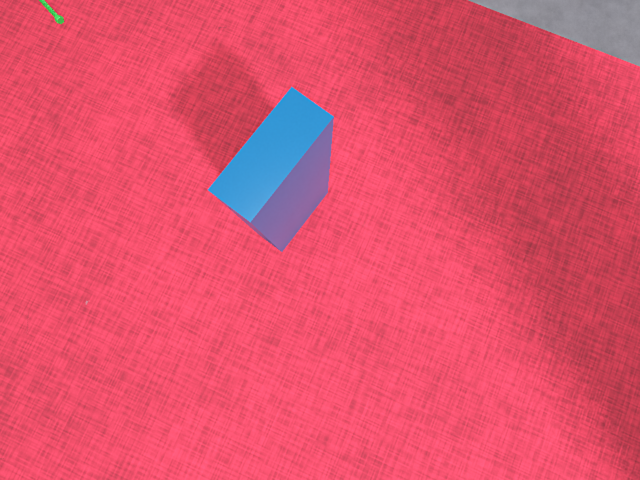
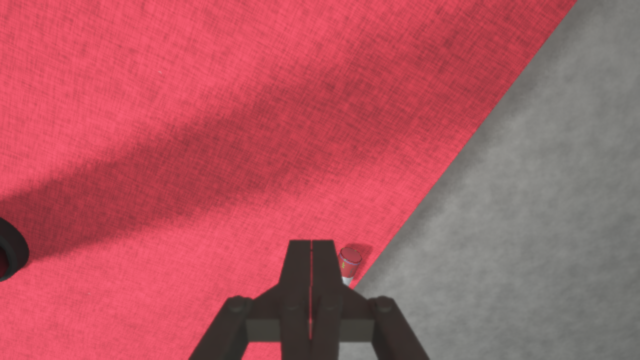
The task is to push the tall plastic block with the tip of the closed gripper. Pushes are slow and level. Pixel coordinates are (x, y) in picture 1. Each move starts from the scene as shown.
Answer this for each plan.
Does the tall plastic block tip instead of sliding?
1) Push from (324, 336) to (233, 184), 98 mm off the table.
Yes.
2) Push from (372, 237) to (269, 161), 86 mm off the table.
Yes.
